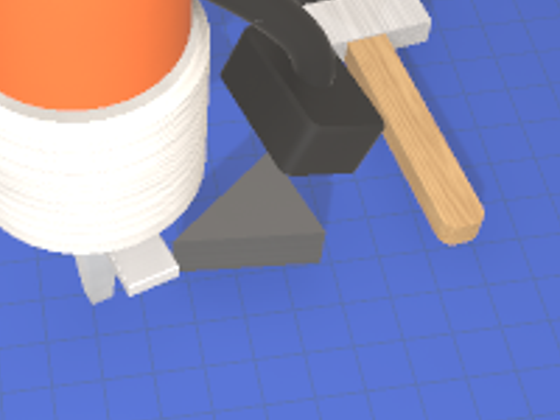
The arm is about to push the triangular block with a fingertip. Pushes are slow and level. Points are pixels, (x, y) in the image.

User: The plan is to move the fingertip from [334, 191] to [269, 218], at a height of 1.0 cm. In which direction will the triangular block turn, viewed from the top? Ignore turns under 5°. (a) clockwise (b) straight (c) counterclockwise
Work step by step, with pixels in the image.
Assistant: In the image, it goes mostly left.
The center of mass is at [254, 223].
The push's line passes through the center of mass.
Pushing left, through the center of mass, slides it with almost no turn.
Answer: b
